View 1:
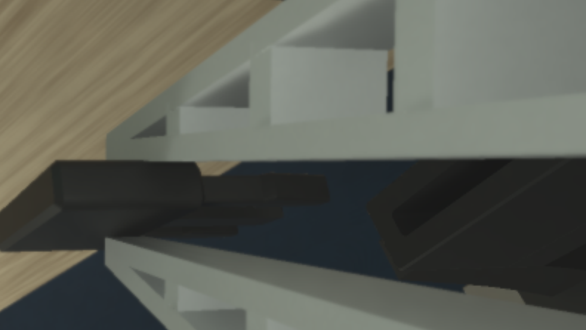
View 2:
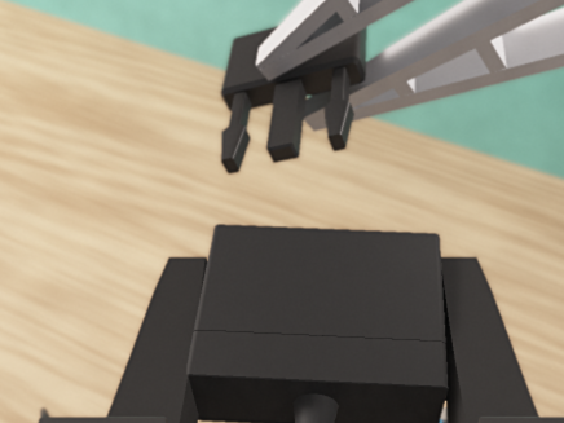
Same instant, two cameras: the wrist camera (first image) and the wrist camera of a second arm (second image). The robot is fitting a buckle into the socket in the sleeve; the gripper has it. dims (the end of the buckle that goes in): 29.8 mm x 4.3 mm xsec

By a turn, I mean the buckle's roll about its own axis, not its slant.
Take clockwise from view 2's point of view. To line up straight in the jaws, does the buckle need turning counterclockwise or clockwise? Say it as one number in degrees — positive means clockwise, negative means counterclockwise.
-18
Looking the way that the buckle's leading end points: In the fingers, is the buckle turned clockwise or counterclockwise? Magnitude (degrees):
counterclockwise, 18 degrees
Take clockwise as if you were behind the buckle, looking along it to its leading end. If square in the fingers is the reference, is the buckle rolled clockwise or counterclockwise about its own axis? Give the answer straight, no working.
counterclockwise
